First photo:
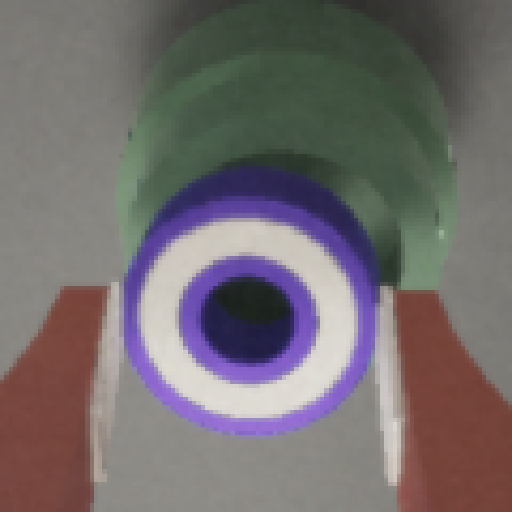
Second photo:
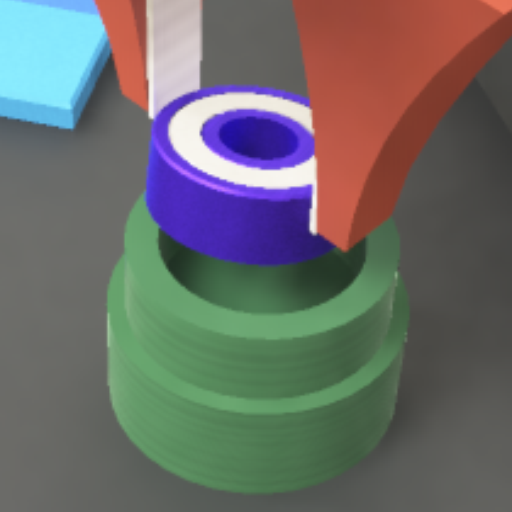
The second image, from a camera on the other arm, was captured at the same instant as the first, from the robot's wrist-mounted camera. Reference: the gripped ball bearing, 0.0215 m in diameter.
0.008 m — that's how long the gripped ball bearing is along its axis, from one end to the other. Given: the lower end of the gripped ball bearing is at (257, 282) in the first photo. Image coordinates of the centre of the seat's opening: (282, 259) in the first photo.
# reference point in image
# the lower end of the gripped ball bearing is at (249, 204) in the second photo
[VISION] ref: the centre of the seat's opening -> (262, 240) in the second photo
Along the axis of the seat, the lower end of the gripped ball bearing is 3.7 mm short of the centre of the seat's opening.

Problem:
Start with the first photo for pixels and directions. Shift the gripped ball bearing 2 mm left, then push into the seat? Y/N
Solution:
No. That move goes the wrong way. Swing the gripped ball bearing's rear end 3° right and 9° away from the camera, pivoting on its leading end. Move the gripped ball bearing 2 mm right. Then push it straight in.

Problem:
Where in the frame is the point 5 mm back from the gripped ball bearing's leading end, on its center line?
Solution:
(251, 305)

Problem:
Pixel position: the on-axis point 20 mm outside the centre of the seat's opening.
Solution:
(271, 397)

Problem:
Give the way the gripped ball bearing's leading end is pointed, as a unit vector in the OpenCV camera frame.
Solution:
[0.04, -0.27, 0.96]

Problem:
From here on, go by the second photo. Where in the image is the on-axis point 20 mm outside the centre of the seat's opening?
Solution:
(273, 86)

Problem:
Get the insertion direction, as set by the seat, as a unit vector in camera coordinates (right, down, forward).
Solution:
[-0.06, 0.65, 0.76]

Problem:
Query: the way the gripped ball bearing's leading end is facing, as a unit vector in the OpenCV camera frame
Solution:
[-0.13, 0.76, 0.64]

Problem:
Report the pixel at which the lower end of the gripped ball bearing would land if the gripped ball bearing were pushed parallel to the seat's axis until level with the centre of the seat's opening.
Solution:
(247, 231)

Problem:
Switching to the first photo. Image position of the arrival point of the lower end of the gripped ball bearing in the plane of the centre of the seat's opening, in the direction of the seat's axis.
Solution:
(260, 259)
